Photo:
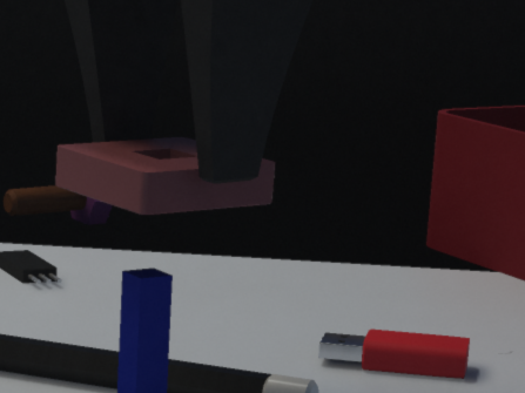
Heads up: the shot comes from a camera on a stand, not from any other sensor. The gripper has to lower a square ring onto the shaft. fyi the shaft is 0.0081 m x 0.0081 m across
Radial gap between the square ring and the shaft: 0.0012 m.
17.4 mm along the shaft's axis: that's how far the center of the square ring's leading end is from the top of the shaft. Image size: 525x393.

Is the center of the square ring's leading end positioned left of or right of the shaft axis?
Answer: Right

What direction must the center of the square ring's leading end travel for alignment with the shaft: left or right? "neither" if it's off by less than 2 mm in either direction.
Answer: Left

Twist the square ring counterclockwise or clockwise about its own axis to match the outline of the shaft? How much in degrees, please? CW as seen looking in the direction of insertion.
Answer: 5 degrees clockwise
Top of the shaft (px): (147, 273)
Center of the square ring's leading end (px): (162, 194)
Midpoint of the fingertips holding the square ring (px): (172, 166)
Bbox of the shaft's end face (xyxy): [122, 267, 172, 278]
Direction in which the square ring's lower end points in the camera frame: [-0.03, 0.95, 0.31]
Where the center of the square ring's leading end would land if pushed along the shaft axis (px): (158, 272)
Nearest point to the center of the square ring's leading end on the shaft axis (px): (150, 195)
